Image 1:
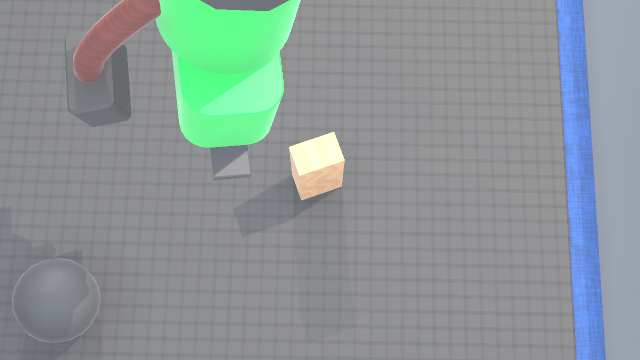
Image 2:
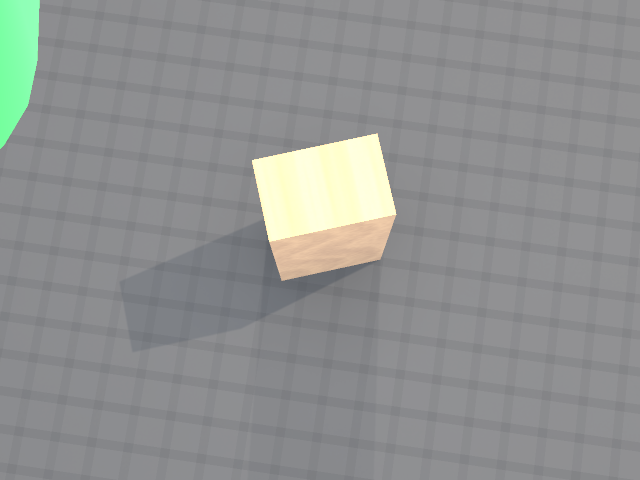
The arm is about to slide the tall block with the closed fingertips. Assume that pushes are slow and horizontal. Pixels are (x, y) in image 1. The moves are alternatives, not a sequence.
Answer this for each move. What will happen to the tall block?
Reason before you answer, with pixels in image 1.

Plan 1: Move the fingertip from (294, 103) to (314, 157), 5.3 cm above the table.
Center of mass: (316, 167)
The push is 5.3 cm up, and the edge of the base is 1.1 cm past the center of mass.
Tipping takes table friction over about 0.2, and most tables have more.
Answer: It starts to tip over.

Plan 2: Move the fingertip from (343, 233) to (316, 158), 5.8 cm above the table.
Center of mass: (316, 167)
The push is 5.8 cm up, and the edge of the base is 1.1 cm past the center of mass.
Tipping takes table friction over about 0.2, and most tables have more.
Answer: It starts to tip over.
